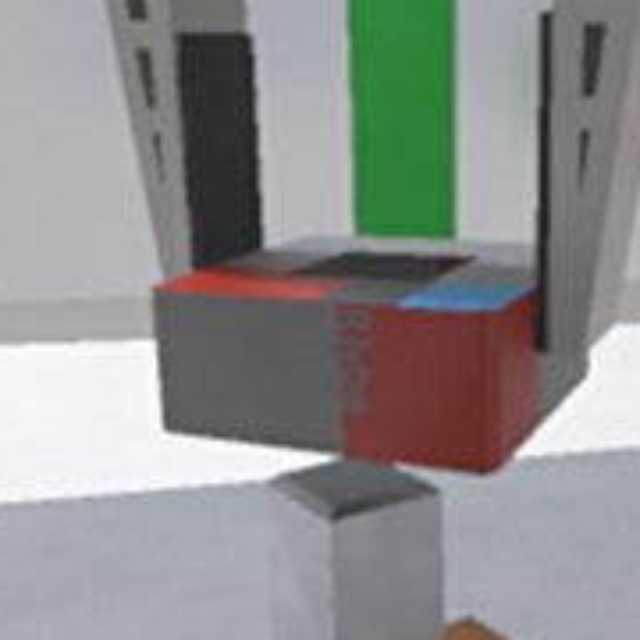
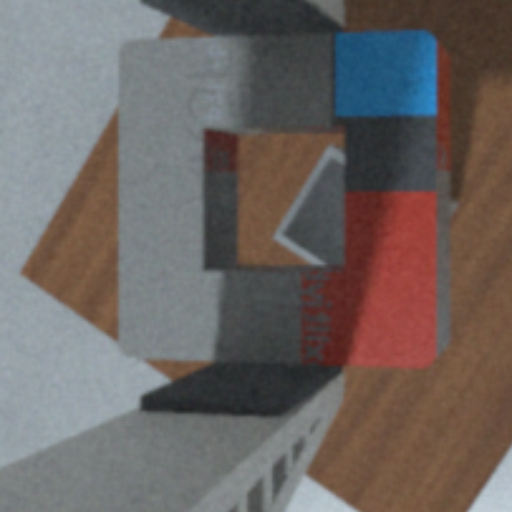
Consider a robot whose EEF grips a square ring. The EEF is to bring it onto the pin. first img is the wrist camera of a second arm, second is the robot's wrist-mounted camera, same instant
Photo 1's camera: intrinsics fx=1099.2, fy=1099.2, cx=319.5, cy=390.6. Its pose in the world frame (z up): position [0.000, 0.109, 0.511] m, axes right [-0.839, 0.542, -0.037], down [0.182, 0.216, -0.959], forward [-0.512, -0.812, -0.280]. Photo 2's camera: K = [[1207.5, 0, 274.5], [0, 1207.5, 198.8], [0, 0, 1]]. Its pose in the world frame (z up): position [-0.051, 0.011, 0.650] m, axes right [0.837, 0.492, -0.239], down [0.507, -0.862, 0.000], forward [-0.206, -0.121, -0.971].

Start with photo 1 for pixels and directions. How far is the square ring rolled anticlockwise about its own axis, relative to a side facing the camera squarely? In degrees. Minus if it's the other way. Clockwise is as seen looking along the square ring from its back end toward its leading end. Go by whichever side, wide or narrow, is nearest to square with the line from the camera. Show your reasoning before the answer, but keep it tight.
Across its leading end, its midline runs from (244, 386) to (550, 419)
Square to the camera, that would run from (222, 405) to (554, 398)
So it's rolled about 24° clockwise
Answer: -24
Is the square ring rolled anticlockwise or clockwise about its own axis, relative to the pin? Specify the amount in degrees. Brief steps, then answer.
Across its leading end, its midline runs from (244, 386) to (550, 419)
Matched to the pin, that would run from (303, 368) to (494, 445)
So it's rolled about 32° anticlockwise
Answer: anticlockwise, 32 degrees
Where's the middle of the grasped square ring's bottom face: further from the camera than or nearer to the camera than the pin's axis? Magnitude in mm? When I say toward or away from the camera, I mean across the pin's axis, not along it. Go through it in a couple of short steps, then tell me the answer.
Leading end at (387, 402), pin at (351, 477)
Gap along the axis ≈ 9.9 mm
Pushed straight on, it lands at (388, 468)
Its miss has a component of 7.5 px further from the camera
Scale that way ≈ 2.5 px/mm
Offset = 7.5 / 2.5 = 3.0 mm
Answer: further, 3.0 mm
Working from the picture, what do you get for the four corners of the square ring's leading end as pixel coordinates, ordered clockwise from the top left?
(154, 433), (314, 350), (592, 374), (494, 479)
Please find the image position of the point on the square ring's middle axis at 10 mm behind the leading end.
(385, 332)
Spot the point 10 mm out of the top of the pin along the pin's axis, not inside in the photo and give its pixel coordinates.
(348, 408)
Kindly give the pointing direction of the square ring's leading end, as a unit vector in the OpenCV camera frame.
[0.04, 0.96, 0.28]
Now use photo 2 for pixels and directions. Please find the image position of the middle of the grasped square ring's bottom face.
(302, 199)
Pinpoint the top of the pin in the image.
(344, 221)
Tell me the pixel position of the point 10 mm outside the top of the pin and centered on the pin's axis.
(332, 222)
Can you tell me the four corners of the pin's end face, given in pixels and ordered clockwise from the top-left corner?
(330, 156), (409, 206), (359, 285), (281, 235)
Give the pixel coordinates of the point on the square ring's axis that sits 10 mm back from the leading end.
(287, 199)
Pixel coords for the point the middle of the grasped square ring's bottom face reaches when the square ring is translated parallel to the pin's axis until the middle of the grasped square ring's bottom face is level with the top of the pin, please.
(315, 199)
